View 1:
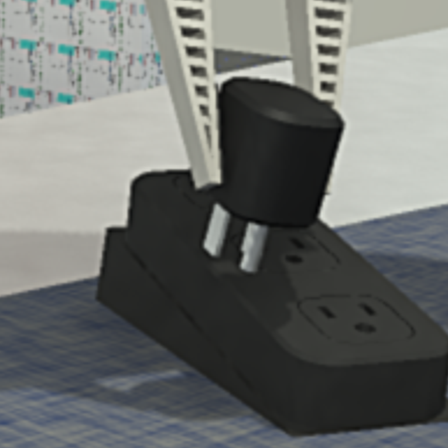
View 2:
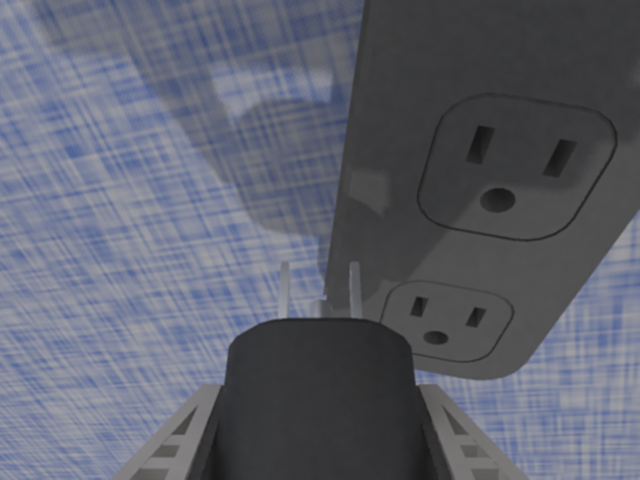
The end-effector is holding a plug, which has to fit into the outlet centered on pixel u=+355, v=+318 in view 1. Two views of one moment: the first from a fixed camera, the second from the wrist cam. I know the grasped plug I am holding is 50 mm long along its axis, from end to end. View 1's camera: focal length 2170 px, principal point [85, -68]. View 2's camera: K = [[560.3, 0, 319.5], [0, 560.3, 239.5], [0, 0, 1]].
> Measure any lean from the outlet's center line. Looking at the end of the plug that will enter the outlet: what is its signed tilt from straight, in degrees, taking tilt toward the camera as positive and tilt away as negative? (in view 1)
5°

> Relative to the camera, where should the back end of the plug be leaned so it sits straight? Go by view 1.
Toward the camera

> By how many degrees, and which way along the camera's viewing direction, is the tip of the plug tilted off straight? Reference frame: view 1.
5° toward the camera

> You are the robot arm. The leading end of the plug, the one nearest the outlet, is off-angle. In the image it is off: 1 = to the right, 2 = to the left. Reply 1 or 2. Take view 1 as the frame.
2

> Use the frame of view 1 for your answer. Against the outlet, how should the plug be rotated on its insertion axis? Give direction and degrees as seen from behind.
Clockwise 4°

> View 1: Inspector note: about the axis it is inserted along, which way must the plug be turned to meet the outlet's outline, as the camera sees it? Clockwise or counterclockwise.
clockwise

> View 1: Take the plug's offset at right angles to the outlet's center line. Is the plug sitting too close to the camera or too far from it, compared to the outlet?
Too far

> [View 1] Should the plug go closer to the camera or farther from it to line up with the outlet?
Closer

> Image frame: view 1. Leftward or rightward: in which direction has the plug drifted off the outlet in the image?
Leftward

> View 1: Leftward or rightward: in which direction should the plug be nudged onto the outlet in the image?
Rightward
